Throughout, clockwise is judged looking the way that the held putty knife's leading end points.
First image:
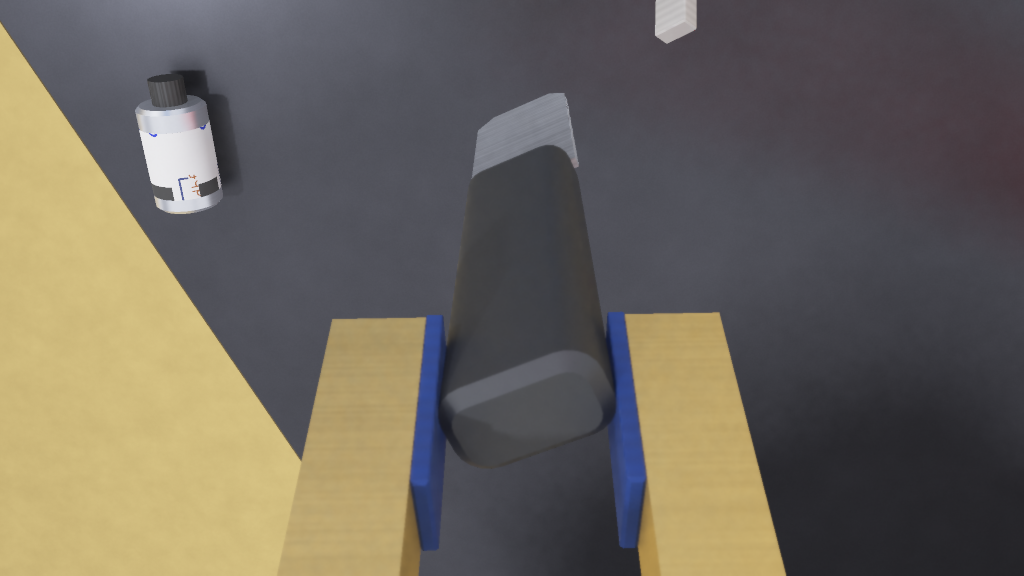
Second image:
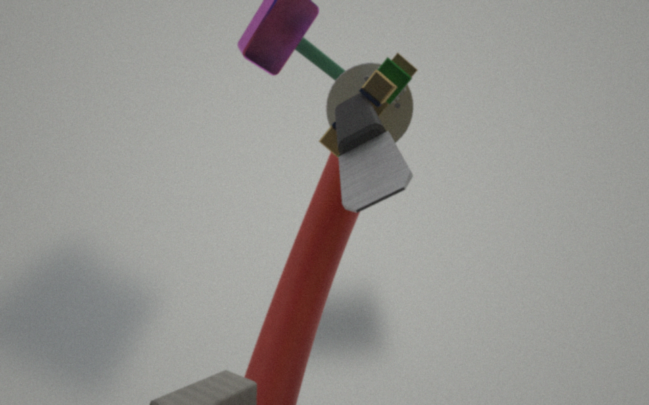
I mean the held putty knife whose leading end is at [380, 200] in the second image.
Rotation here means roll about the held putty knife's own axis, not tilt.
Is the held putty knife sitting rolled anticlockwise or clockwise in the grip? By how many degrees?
23° anticlockwise
